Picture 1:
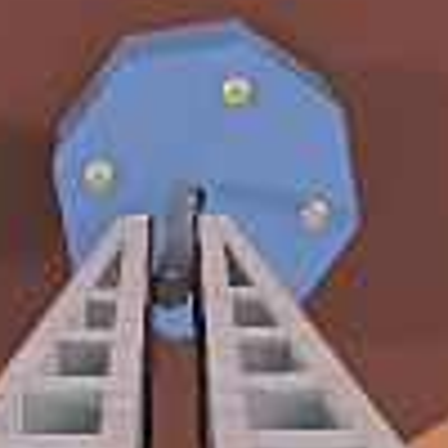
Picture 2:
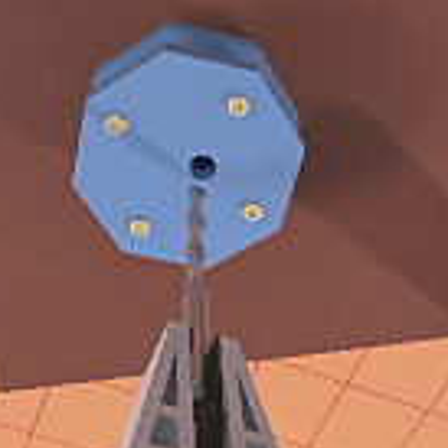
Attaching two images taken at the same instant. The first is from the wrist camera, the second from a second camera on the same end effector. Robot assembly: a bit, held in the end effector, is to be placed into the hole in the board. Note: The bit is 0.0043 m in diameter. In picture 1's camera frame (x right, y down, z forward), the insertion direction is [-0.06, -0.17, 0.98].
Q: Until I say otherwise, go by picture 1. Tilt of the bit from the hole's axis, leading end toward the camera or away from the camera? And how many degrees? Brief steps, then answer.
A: If it were straight, the bit would be seen about 18° from end-on
It's seen about 11° from end-on
Its back end leans 18 - 11 = 7° toward the camera, so its leading end points away from the camera
So: Away, 7 degrees

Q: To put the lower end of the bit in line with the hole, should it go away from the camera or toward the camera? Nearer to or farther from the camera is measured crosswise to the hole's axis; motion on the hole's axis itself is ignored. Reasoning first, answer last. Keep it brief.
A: Picture 1: leading end at (185,184), hole at (188,202)
Picture 2: leading end at (197,189), hole at (202,168)
Let g be the gap along the axis, d the offset away from picture 1's camera, and s the offset to the right in picture 1
s ≈ -0.1 mm
In picture 1 it looks -2.8 mm out along the axis: 0.33 g + 0.95 d = -2.8
In picture 2 it looks 4.6 mm out along the axis: 0.4 g - 0.89 d - 0.23 s = 4.6
Solving: g = 2.8 mm, d = -3.9 mm
So: Away

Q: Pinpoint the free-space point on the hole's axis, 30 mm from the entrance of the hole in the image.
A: (196,272)

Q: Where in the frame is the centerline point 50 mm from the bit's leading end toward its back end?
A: (175,265)

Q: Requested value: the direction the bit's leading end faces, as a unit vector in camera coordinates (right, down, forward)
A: [0.00, -0.05, 1.00]

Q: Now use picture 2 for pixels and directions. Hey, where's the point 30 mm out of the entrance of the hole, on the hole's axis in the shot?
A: (200,232)

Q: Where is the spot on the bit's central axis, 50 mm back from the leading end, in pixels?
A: (194,344)

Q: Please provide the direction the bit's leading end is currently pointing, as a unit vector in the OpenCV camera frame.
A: [0.01, -0.70, 0.71]

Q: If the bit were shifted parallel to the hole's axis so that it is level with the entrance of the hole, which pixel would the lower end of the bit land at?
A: (197,184)

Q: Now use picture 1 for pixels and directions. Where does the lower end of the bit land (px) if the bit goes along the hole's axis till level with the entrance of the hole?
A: (185,179)
